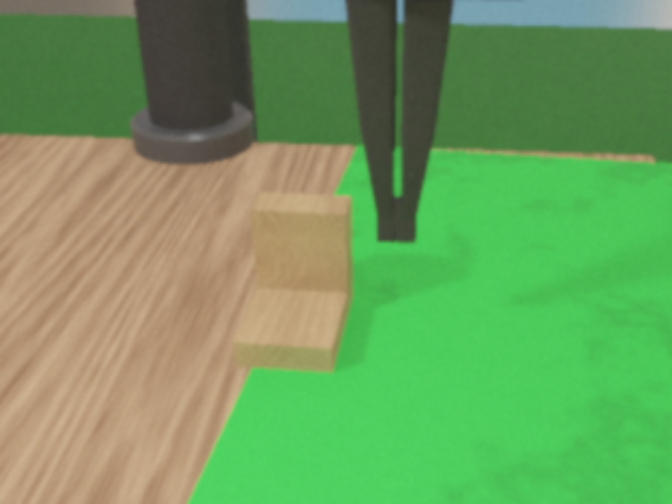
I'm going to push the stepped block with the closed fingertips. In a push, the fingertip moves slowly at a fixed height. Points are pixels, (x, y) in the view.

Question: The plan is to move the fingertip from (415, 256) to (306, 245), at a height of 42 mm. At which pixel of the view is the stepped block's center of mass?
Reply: (300, 281)

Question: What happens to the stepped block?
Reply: It slides along with almost no turn.
